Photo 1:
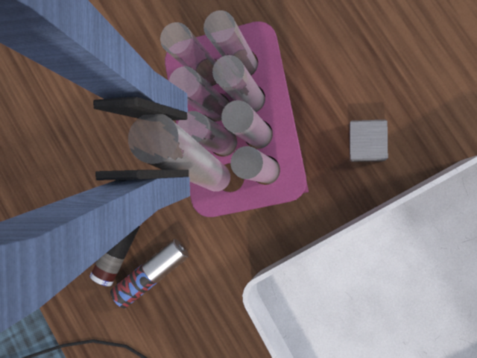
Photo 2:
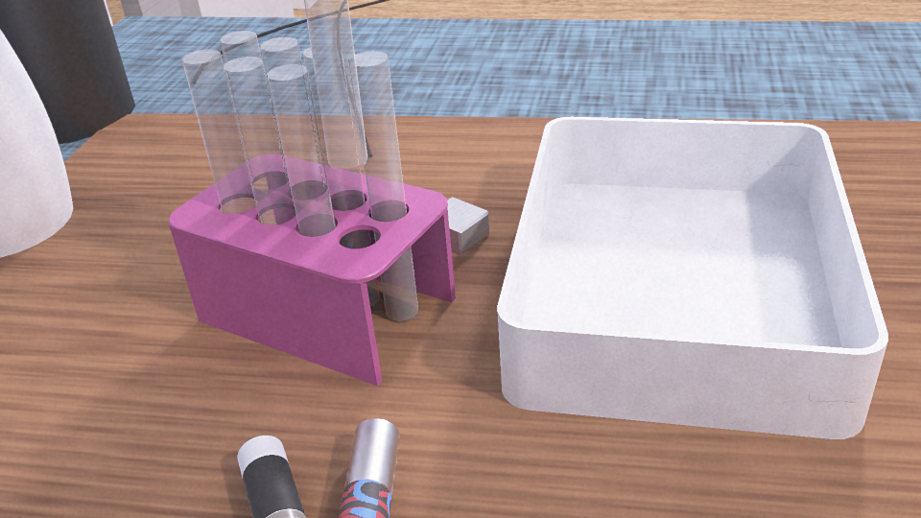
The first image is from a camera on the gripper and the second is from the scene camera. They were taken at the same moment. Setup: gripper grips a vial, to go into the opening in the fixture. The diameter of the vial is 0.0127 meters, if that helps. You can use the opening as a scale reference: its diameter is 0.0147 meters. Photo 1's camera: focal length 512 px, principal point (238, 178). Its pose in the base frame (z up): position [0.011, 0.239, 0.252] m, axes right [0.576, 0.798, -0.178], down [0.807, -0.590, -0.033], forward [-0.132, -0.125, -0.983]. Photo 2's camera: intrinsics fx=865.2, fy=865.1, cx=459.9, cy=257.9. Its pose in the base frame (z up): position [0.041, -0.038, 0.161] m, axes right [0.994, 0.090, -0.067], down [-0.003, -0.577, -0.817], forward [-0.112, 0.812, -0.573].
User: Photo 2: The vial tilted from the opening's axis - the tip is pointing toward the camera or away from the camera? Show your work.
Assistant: If it were straight, the vial would be seen about 62° from end-on
It's seen about 67° from end-on
Its back end leans 67 - 62 = 5° away from the camera, so its tip points toward the camera
Answer: toward
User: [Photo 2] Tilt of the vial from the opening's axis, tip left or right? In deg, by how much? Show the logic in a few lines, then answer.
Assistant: Tip at (348, 163)
30 mm back along its center line: (335, 72)
If it were straight, that would be at (334, 75)
The difference has a component of 2.1 px right
At about 3.31 px/mm, that's 2.1 / 3.31 = 0.6 mm
Its back end leans asin(0.6 / 30) = 1° that way, so its tip points left
Answer: 1 deg left
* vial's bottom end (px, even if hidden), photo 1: (216, 177)
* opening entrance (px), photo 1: (230, 177)
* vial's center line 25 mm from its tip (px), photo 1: (207, 171)
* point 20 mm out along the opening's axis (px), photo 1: (221, 176)
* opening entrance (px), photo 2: (359, 236)
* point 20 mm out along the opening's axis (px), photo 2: (351, 186)
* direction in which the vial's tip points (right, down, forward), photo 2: [0.06, 0.87, 0.50]
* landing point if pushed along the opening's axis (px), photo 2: (360, 238)
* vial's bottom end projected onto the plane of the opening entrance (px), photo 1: (229, 179)
